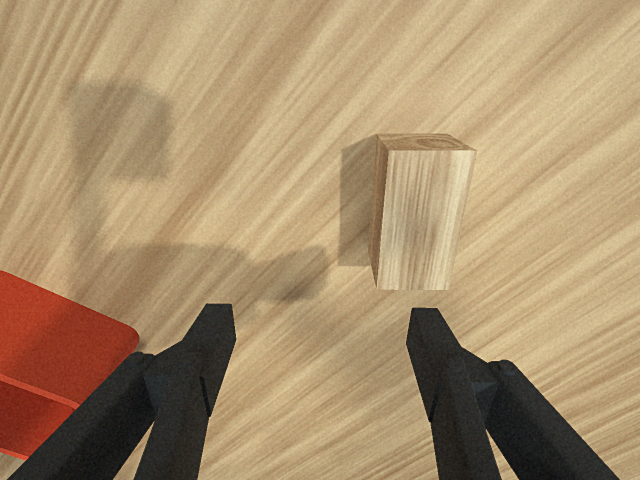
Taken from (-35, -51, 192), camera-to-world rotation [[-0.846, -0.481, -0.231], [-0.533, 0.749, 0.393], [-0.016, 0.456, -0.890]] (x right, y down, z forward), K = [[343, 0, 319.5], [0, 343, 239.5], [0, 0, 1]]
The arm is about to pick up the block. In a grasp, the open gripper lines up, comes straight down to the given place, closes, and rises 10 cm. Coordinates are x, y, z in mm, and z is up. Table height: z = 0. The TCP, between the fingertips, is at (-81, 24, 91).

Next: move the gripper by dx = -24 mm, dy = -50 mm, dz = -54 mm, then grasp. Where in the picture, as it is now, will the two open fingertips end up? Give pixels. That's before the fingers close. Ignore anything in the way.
(353, 199) and (491, 202)

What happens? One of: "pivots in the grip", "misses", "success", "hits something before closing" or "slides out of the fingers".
success

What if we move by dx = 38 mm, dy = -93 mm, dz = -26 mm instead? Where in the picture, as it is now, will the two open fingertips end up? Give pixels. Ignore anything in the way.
(273, 24) and (483, 27)

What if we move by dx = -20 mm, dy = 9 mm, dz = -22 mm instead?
(275, 322) and (419, 325)

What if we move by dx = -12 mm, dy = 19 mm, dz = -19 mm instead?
(249, 332) and (393, 335)

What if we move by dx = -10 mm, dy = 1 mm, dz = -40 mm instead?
(270, 277) and (405, 279)

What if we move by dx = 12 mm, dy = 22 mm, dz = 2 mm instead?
(180, 349) and (349, 353)

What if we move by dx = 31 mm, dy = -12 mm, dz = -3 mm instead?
(171, 257) and (359, 260)

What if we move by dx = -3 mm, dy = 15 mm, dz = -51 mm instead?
(249, 278) and (373, 281)

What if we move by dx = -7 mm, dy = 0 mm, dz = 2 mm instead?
(249, 333) and (424, 337)
